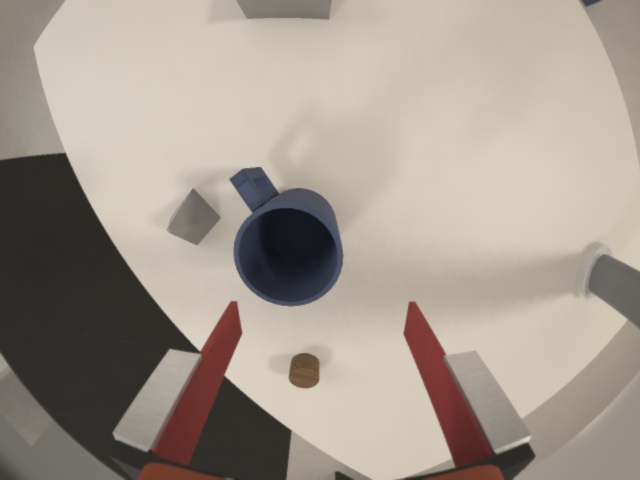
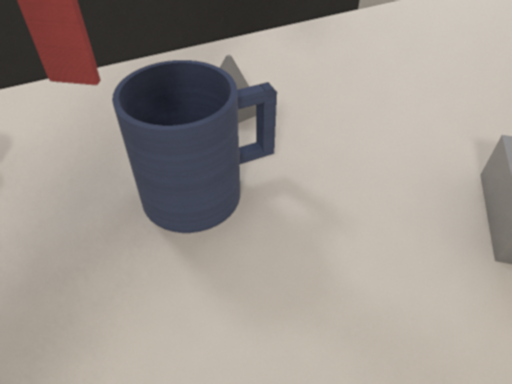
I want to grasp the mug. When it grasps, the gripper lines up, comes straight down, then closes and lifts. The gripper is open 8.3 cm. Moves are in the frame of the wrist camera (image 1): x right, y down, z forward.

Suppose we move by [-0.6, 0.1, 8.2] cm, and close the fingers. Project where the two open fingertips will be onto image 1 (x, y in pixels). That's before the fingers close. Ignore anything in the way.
[262, 289] and [366, 290]

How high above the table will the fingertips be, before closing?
5.3 cm

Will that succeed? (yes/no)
no

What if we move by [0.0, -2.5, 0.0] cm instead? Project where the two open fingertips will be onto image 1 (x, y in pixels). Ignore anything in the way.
[238, 267] and [407, 268]

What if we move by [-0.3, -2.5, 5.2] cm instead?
[257, 260] and [378, 261]
